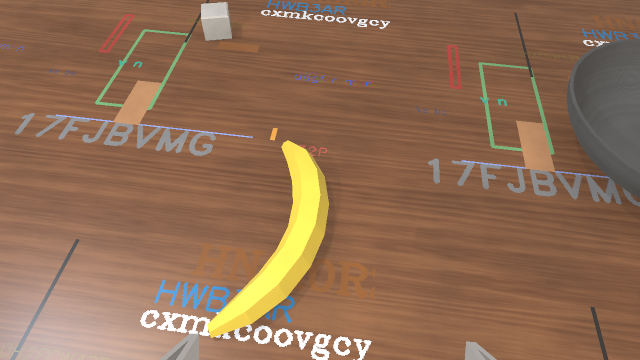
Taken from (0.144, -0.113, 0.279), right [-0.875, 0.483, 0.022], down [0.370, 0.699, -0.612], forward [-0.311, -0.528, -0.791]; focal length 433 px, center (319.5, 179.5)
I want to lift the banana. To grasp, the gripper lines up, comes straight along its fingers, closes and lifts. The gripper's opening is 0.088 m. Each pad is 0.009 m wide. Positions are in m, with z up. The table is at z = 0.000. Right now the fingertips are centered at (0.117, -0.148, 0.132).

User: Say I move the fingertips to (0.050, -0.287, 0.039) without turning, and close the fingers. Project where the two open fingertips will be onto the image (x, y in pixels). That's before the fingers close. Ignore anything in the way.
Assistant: (250, 165) and (372, 169)

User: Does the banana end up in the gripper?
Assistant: No

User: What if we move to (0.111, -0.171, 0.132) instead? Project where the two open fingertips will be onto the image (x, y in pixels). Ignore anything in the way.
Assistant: (195, 280) and (437, 287)

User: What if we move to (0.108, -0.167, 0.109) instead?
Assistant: (217, 308) and (435, 314)
